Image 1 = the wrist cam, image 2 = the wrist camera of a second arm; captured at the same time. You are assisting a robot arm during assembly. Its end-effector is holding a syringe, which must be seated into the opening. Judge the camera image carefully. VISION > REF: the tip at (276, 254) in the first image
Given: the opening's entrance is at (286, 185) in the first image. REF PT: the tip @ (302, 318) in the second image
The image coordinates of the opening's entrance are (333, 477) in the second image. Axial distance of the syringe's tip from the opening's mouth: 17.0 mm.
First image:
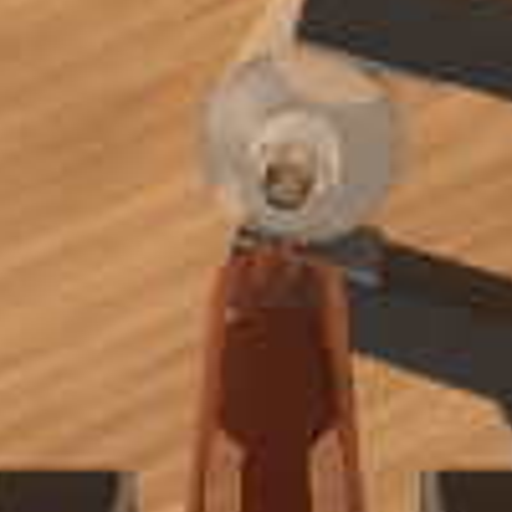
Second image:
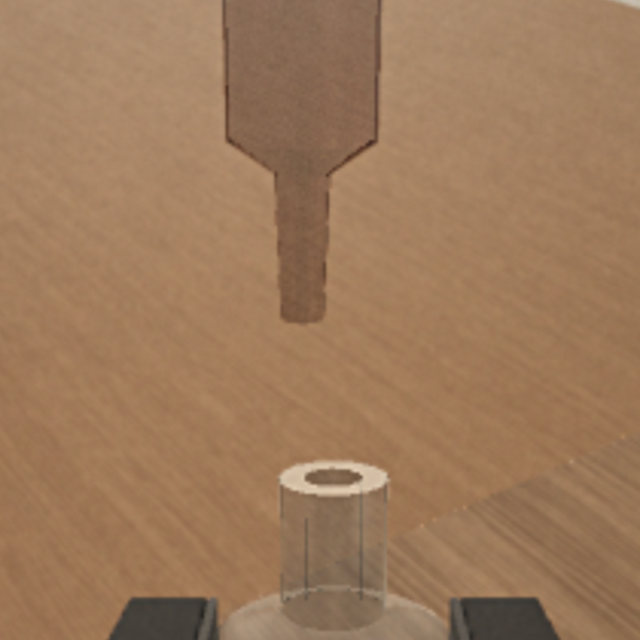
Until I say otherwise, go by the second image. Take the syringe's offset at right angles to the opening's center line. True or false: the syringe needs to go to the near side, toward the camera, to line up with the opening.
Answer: False
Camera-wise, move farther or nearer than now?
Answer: Farther
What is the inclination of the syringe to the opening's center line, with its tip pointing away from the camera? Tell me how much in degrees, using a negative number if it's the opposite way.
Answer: 6
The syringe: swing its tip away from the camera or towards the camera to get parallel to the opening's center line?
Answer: Towards
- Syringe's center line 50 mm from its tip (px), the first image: (275, 437)
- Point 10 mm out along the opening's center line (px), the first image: (278, 208)
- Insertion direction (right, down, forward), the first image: [0.08, -0.32, 0.94]
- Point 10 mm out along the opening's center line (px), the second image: (333, 384)
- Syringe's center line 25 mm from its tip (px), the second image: (302, 46)
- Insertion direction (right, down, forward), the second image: [0.00, 0.96, 0.29]
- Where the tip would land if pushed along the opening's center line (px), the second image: (304, 481)
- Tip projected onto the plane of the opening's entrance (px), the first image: (290, 212)
